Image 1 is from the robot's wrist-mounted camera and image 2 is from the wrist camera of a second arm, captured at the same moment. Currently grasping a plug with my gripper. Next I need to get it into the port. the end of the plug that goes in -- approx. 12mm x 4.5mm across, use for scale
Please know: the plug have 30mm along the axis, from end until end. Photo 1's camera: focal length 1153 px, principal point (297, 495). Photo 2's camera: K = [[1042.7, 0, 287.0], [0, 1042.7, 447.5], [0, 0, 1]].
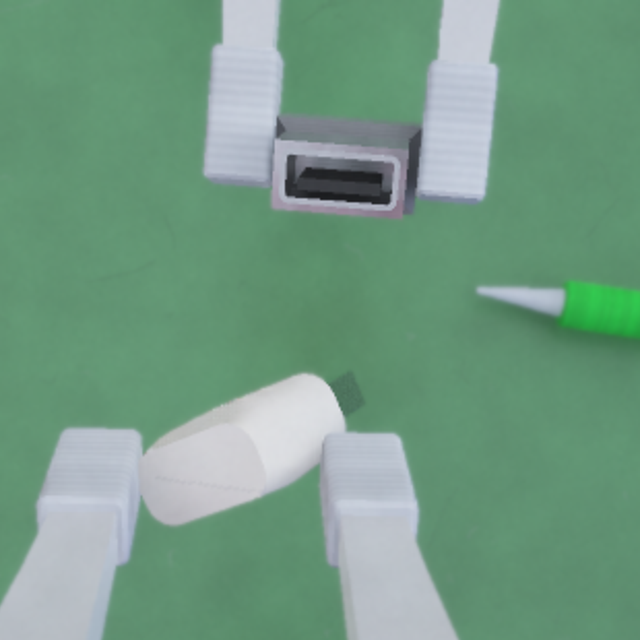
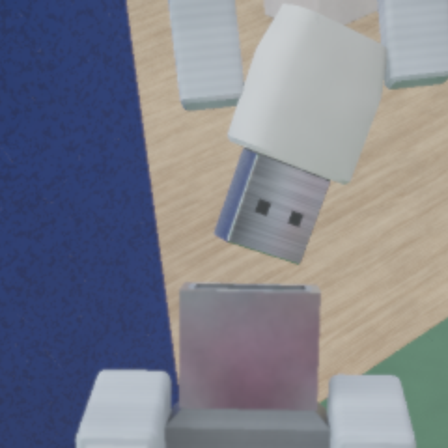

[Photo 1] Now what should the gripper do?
Swing the plug's tail end 18.9° to the right, pivoting on its leading end. Roll it 29.7° clockwise, as seen from its tail end. Shift the plug 2.1 mm to the right and 26.0 mm toward the top of the picture. Then guide it straight in.
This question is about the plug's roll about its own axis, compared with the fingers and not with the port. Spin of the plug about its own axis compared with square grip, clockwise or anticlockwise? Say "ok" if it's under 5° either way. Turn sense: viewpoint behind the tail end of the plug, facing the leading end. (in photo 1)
anticlockwise
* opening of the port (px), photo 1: (339, 179)
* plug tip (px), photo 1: (317, 402)
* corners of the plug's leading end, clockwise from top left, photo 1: (270, 401), (352, 368), (366, 403), (284, 434)
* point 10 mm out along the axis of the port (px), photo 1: (333, 190)
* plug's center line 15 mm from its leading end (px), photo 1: (263, 435)
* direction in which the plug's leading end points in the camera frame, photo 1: [0.41, -0.31, 0.86]
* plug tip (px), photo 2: (257, 250)
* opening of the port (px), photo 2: (250, 287)
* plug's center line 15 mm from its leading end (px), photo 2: (295, 141)
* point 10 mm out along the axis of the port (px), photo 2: (251, 194)
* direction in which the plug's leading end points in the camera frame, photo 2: [-0.35, 0.91, 0.24]
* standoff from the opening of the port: 2.1 mm
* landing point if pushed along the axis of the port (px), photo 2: (256, 265)
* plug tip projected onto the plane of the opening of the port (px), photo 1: (318, 397)
